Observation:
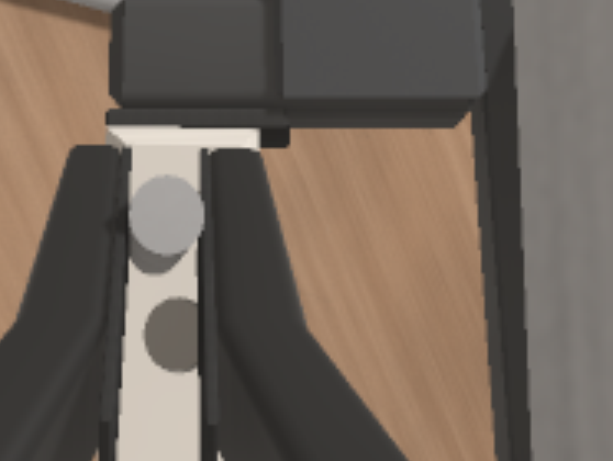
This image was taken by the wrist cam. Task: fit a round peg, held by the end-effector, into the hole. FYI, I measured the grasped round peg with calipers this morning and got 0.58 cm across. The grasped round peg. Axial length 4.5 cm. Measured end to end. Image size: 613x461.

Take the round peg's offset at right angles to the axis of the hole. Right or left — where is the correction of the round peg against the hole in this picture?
Right

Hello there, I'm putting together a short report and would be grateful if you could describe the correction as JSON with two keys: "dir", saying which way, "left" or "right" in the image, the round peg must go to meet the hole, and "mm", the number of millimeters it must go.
{"dir": "right", "mm": 2.7}

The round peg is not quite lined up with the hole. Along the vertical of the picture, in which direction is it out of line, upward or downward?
Upward
